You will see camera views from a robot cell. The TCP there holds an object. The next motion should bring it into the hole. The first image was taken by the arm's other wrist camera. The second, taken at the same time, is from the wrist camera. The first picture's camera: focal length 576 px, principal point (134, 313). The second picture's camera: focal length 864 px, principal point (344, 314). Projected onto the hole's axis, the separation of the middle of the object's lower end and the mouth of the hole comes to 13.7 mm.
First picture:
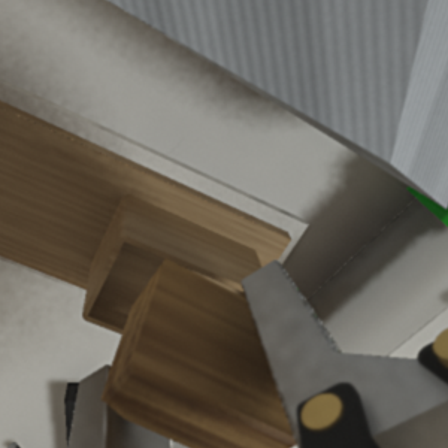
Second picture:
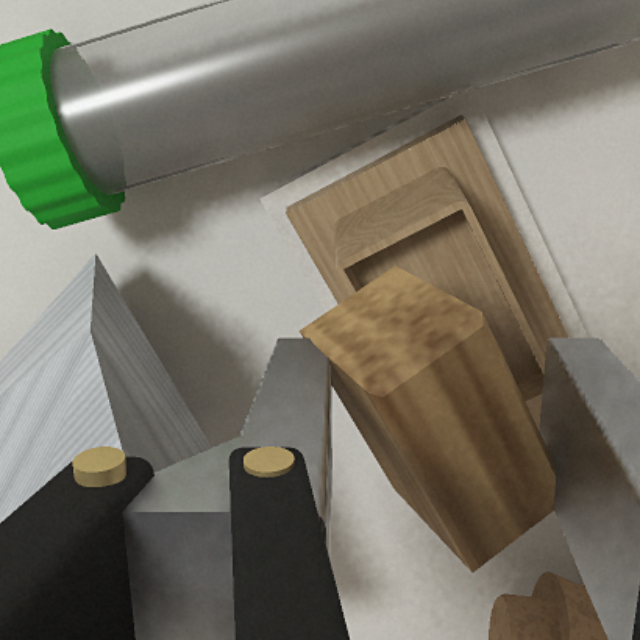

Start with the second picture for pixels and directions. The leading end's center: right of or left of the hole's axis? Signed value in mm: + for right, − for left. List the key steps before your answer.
Leading end at (391, 379), hole at (450, 331)
Gap along the axis ≈ 13.7 mm
Pushed straight in, it lands at (385, 341)
Its miss has a component of 65.2 px left
Scale that way ≈ 6.32 px/mm
Offset = 65.2 / 6.32 = 10.3 mm
=> -10.3
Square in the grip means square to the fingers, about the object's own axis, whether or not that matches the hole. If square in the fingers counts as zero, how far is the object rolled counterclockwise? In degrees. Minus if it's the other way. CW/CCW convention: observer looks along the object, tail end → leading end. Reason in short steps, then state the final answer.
Across its leading end, its midline runs from (352, 407) to (430, 352)
Square in the fingers, that would run from (346, 386) to (435, 373)
So it's rolled about 29° counterclockwise
=> 29
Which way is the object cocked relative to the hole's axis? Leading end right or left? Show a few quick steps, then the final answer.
Leading end at (391, 379)
20 mm back along its center line: (460, 435)
If it were straight, that would be at (402, 452)
The difference has a component of 59.7 px right
At about 8.13 px/mm, that's 59.7 / 8.13 = 7.3 mm
Its tail end leans asin(7.3 / 20) = 21° that way, so its leading end points left
=> Left
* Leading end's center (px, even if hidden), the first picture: (219, 314)
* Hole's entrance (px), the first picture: (177, 309)
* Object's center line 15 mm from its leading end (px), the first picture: (205, 377)
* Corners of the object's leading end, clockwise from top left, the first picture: (169, 260), (304, 327), (263, 362), (139, 302)
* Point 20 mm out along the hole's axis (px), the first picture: (182, 365)
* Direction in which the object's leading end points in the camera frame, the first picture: [0.25, -0.73, 0.63]
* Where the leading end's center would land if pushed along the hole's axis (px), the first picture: (212, 280)
